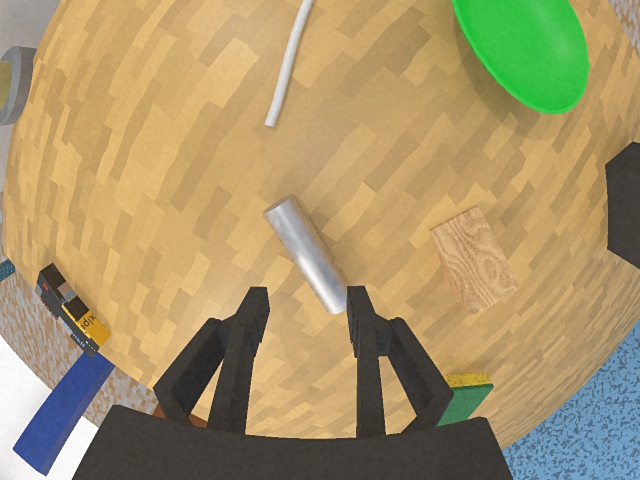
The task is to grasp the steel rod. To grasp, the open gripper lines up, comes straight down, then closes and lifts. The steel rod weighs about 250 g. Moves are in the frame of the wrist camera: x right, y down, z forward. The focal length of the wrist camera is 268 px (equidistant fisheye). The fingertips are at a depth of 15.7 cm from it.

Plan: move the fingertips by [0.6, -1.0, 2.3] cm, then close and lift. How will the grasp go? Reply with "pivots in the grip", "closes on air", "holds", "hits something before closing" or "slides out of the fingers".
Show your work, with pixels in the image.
Open fingertips: [283, 277] and [352, 276]
Their height above the table: 1.0 cm
Way in: clear.
The fingers overlap it by 1.3 cm from their tips.
Width at the pads: 3.1 cm
Once gripped, the pads press on it head-on.
Weight: about 250 g
Center of mass: [311, 257], 1.8 cm horizontally from the middle of where it's gripped
The pads can hold that.
Answer: holds

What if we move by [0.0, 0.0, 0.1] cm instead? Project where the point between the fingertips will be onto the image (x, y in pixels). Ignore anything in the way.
[307, 298]

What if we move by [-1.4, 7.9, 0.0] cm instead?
[287, 407]

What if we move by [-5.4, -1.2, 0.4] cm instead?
[223, 276]
